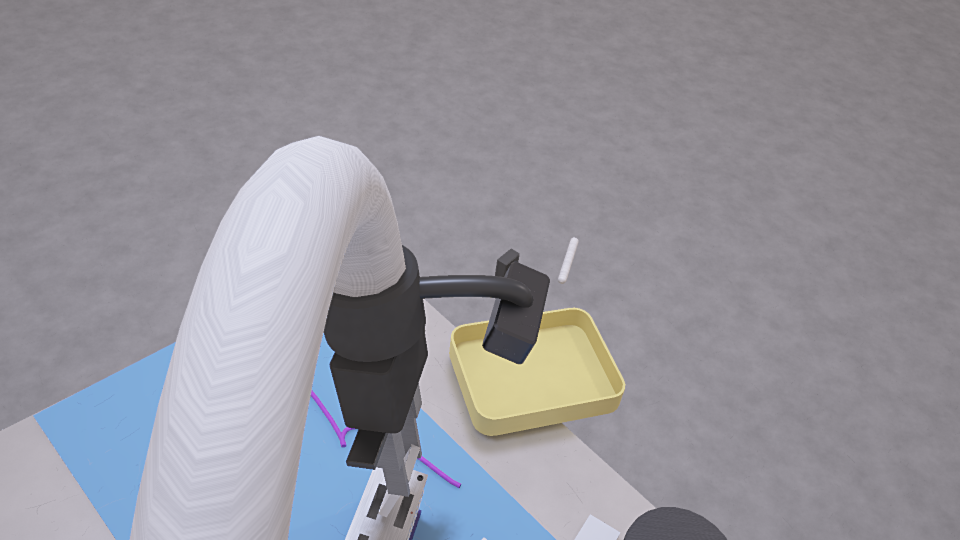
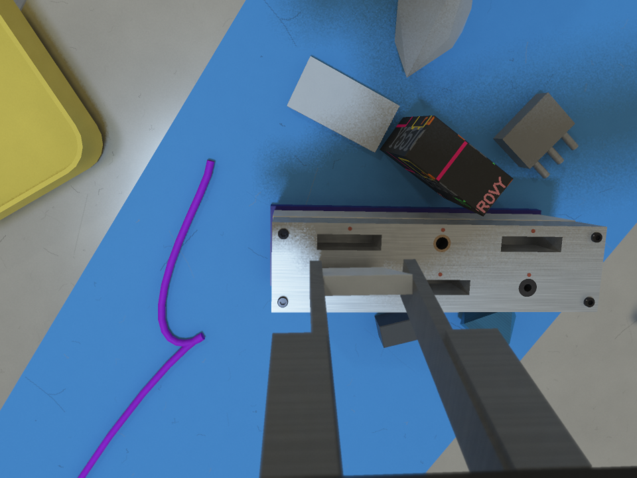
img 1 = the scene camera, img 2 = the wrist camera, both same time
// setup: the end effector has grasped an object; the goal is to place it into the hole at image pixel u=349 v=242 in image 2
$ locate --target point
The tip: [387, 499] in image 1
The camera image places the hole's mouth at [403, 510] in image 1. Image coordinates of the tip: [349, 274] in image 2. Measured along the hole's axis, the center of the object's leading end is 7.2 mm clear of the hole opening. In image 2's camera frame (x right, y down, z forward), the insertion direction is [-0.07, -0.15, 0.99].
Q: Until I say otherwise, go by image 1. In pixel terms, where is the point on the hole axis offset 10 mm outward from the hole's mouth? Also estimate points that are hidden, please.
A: [405, 504]
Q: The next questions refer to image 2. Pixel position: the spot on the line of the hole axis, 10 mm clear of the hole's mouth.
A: [352, 245]
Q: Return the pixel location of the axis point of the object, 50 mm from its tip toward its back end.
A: [364, 282]
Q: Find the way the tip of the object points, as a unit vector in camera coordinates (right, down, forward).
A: [-0.04, 0.02, 1.00]
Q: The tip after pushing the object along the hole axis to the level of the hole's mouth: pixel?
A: [347, 271]
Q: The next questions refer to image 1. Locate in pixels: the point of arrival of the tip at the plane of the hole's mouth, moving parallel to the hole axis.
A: [386, 503]
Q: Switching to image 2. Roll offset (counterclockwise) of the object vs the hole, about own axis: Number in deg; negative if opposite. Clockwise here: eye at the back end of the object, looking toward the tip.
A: 1.5
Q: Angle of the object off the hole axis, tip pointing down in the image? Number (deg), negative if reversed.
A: 9.7
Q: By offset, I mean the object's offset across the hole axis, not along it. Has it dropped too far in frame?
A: Yes
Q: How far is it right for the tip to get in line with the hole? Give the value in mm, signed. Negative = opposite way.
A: 0.9
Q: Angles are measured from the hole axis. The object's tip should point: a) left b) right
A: a
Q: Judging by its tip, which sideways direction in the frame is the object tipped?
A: Right
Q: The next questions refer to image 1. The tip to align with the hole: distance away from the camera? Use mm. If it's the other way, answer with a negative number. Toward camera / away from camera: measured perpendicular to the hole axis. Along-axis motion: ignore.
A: -1.9
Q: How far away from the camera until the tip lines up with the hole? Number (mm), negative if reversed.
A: -1.9
